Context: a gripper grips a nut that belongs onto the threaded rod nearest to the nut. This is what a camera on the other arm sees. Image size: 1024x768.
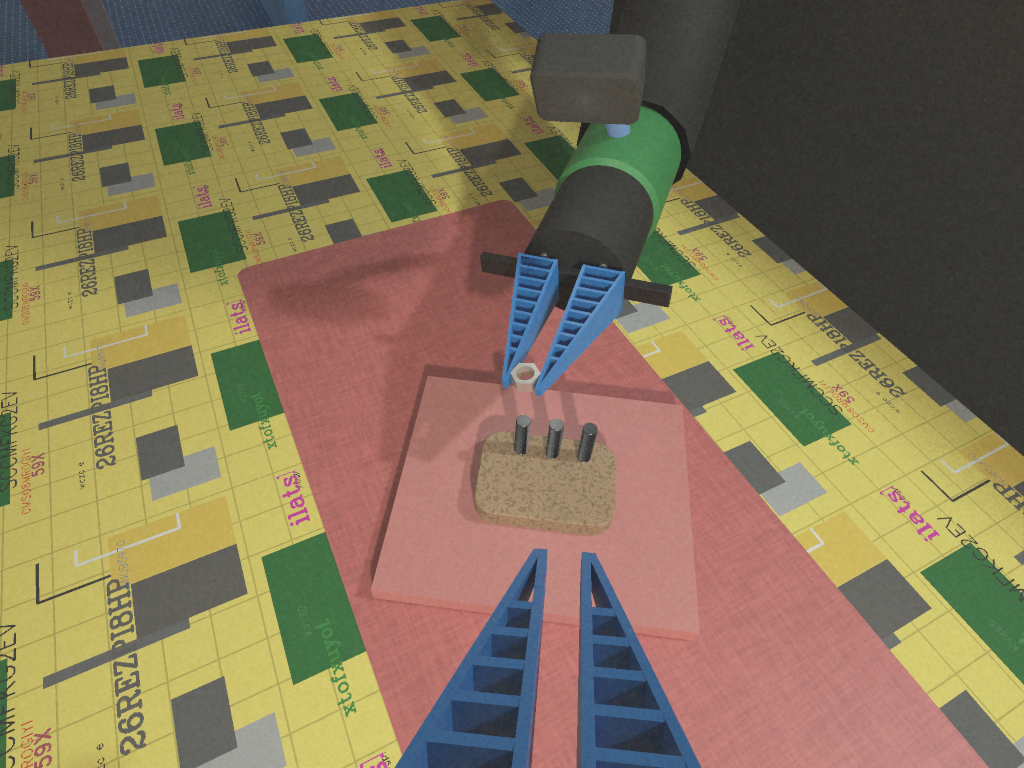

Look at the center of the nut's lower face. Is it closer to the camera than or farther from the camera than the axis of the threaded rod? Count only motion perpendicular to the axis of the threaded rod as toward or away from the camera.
Farther
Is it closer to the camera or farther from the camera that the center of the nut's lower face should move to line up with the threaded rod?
Closer
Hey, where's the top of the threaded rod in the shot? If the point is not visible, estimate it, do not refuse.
x=523, y=420
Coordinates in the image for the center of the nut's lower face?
x=526, y=381
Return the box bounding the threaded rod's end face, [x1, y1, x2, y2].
[516, 414, 530, 426]
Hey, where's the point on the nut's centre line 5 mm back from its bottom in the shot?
x=525, y=375
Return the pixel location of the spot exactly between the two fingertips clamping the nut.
x=521, y=388
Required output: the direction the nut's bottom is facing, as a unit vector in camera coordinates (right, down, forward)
[0.09, 0.63, 0.77]
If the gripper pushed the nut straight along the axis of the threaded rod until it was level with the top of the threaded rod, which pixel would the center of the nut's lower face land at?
x=523, y=416
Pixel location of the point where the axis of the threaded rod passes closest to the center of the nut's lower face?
x=526, y=386
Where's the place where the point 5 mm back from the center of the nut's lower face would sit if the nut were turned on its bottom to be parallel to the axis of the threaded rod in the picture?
x=526, y=375
